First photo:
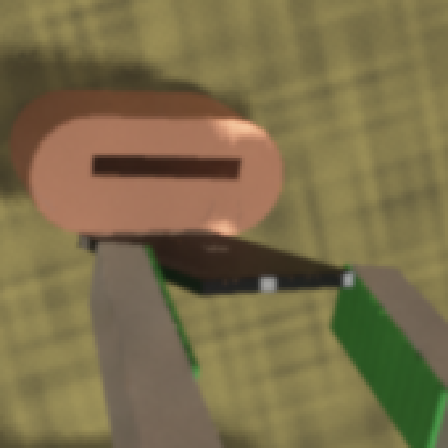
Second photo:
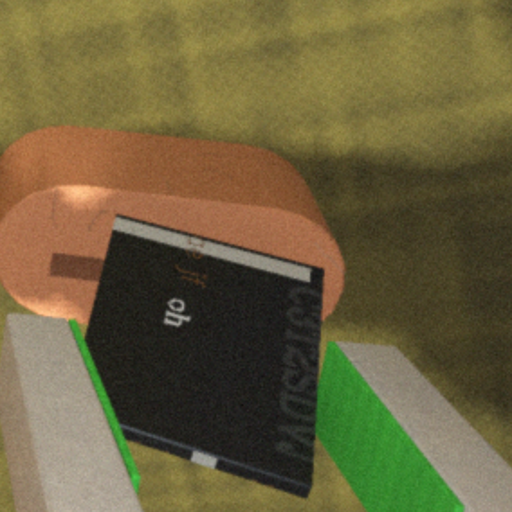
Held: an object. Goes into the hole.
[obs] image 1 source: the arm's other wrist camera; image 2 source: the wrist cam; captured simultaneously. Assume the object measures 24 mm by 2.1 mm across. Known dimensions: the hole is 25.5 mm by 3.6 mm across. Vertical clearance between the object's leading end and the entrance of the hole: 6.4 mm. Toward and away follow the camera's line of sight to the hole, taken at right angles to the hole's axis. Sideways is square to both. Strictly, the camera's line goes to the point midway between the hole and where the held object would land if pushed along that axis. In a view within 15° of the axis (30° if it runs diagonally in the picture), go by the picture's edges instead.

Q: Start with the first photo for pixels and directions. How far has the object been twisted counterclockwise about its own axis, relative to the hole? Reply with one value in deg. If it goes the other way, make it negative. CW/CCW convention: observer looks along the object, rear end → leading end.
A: -1

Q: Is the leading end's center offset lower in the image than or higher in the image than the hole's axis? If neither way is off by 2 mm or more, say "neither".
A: lower

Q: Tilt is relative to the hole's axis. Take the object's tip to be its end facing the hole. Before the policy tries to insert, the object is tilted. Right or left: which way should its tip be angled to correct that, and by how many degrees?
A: Right, 14 degrees

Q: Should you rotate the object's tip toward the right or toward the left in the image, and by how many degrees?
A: Toward the right, 14°

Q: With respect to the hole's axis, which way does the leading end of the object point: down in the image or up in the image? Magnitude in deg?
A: down, 12°
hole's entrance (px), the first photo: (166, 167)
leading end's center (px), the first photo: (143, 237)
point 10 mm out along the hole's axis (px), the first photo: (189, 188)
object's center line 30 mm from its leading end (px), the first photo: (270, 280)
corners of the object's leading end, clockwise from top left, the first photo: (77, 233), (206, 228), (206, 241), (77, 246)
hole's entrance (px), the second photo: (151, 277)
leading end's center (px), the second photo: (215, 245)
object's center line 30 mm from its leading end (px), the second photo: (185, 437)
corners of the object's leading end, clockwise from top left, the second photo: (116, 212), (324, 267), (320, 279), (114, 224)
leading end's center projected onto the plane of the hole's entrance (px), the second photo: (206, 218)
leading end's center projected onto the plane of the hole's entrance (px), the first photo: (131, 222)
